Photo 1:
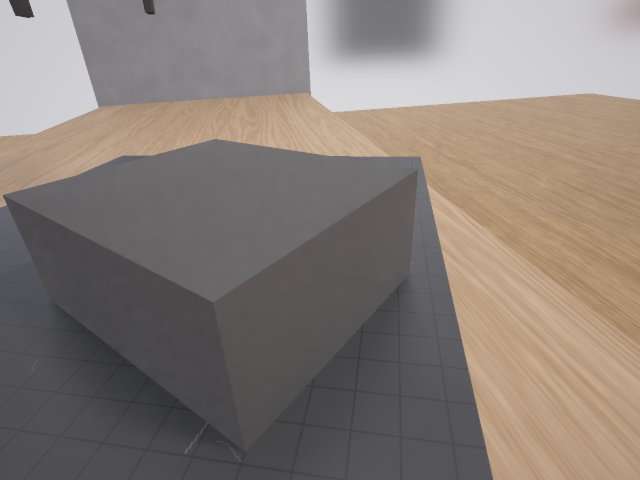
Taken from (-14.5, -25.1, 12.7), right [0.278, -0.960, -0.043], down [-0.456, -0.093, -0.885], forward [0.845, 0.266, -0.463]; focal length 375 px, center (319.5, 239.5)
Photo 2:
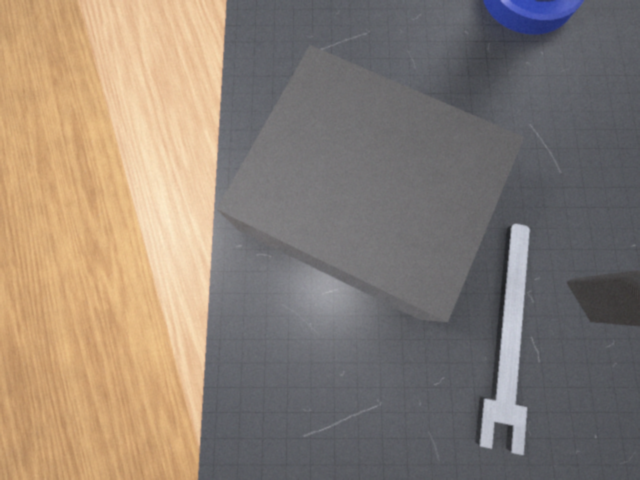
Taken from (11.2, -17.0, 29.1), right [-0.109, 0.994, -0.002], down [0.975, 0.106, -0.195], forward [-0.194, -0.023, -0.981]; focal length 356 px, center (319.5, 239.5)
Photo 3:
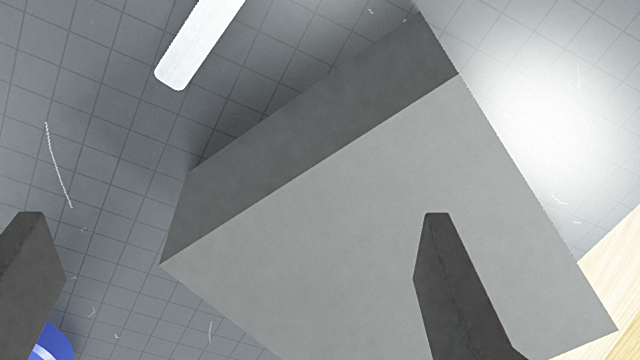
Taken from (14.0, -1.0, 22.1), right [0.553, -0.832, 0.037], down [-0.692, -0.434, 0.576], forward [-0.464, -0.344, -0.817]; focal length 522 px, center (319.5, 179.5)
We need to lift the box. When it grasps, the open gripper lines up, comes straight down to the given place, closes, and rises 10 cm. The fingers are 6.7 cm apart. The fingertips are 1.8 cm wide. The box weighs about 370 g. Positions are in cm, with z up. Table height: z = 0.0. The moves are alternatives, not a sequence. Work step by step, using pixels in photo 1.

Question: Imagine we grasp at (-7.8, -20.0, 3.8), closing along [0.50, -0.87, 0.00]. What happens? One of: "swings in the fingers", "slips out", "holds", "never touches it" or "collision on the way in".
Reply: Open fingertips: (108, 412) and (338, 361)
Their height above the table: 3.8 cm
Way in: clear.
The fingers overlap it by 2.8 cm from their tips.
They meet a corner or a slope.
That's too steep for friction to hold.
Answer: slips out

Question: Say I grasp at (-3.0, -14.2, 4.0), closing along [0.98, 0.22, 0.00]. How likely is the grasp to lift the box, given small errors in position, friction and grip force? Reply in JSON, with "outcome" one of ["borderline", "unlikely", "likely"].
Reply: Open fingertips: (126, 320) and (192, 236)
Their height above the table: 4.0 cm
Way in: a finger hits the box at (200, 190).
Answer: {"outcome": "unlikely"}
